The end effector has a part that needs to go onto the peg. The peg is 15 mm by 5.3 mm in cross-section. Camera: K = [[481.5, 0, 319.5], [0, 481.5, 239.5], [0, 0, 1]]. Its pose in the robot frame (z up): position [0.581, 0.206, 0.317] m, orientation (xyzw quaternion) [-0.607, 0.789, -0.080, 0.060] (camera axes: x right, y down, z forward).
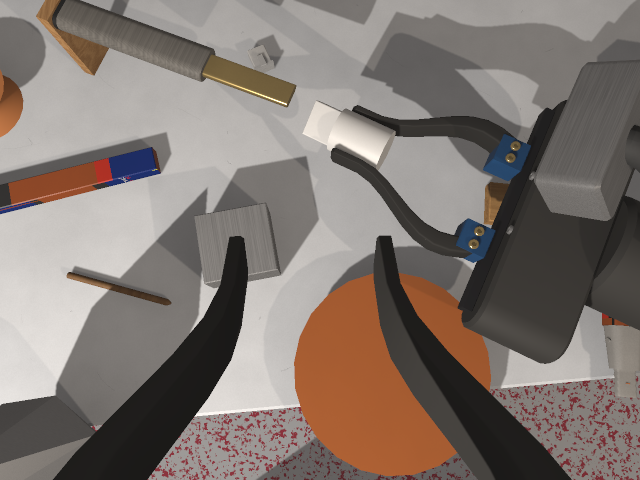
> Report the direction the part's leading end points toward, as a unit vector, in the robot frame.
[0.69, 0.72, -0.10]
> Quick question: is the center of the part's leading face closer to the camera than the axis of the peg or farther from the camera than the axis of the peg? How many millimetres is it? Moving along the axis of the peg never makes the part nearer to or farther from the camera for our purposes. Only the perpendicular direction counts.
Unclear from this view: somewhere between 1.0 mm closer and 11.0 mm farther. A closer look or another angle would help.
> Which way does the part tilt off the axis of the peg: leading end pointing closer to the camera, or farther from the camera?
farther
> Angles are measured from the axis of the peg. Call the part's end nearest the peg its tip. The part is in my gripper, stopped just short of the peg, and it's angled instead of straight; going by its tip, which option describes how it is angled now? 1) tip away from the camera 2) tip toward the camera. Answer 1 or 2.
1
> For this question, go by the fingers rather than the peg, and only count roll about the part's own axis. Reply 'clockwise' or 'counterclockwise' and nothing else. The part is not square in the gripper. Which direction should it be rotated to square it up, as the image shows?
clockwise
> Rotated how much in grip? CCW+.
+26°
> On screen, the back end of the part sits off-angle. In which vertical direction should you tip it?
Up
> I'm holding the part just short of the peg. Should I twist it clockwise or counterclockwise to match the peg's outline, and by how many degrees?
Clockwise, 26 degrees.
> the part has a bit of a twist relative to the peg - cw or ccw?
ccw
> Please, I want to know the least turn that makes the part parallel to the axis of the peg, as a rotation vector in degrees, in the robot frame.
[5, -3, 8]
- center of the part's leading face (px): (311, 117)
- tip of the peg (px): (291, 96)
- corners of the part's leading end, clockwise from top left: (315, 99), (321, 101), (308, 134), (301, 133)
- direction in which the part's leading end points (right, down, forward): [-0.87, -0.46, 0.19]
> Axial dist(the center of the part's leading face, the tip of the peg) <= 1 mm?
no
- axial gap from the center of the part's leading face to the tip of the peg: 14.8 mm
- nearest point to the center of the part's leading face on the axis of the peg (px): (314, 104)
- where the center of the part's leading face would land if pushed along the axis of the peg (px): (289, 109)
